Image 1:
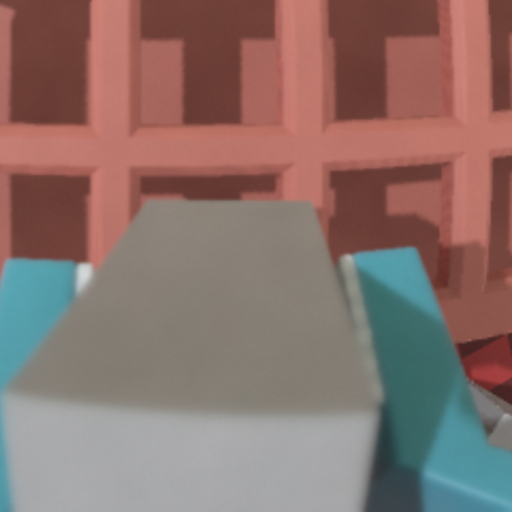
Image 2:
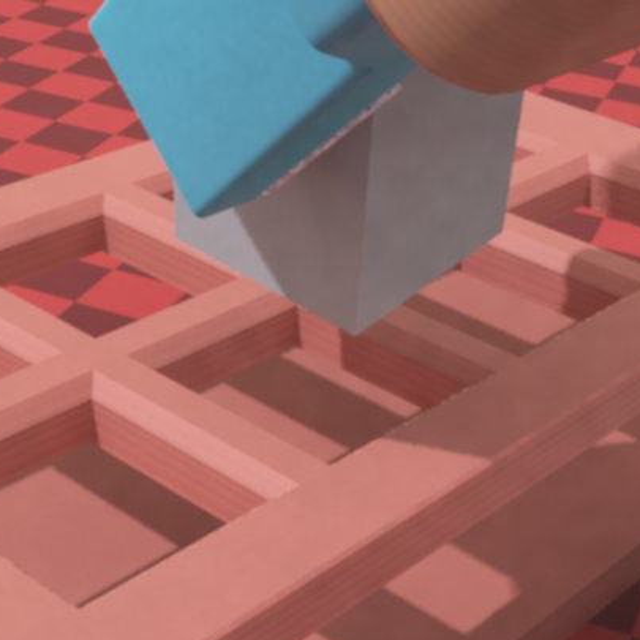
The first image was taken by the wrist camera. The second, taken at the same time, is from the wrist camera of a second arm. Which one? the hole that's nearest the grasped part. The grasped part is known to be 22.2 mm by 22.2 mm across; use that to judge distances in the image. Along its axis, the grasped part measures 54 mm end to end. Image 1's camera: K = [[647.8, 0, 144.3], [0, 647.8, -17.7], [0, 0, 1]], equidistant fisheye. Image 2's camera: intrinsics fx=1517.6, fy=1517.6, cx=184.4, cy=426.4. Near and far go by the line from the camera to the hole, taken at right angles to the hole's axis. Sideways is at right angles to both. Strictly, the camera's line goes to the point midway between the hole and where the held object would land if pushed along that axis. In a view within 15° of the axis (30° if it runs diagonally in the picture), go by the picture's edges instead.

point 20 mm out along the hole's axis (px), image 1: (228, 283)
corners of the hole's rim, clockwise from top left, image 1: (140, 177), (284, 174), (281, 309), (140, 314)
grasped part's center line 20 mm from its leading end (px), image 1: (219, 336)
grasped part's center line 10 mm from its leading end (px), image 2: (344, 147)
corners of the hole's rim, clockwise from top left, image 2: (151, 356), (298, 290), (471, 371), (328, 451)
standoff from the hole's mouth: 13.9 mm
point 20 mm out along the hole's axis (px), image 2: (335, 178)
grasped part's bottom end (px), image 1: (228, 275)
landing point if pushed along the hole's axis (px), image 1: (217, 250)
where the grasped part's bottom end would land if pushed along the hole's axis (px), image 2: (322, 364)
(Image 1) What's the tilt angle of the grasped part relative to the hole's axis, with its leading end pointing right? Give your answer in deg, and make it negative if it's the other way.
11
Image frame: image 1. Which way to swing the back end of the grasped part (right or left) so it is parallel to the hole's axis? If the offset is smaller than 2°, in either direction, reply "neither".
right
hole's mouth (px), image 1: (213, 246)
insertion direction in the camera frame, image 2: [-0.06, 0.85, 0.53]
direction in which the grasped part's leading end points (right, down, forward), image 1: [0.17, 0.09, 0.98]
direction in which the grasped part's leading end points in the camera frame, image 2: [0.01, 0.75, 0.66]
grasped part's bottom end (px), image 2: (338, 238)
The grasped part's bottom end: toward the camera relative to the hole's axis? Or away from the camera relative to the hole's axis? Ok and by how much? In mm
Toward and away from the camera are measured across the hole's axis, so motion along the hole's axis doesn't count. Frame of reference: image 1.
away, 0.9 mm
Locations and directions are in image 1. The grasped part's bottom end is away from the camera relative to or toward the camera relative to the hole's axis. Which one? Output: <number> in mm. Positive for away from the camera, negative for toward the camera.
0.9
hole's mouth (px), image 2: (312, 363)
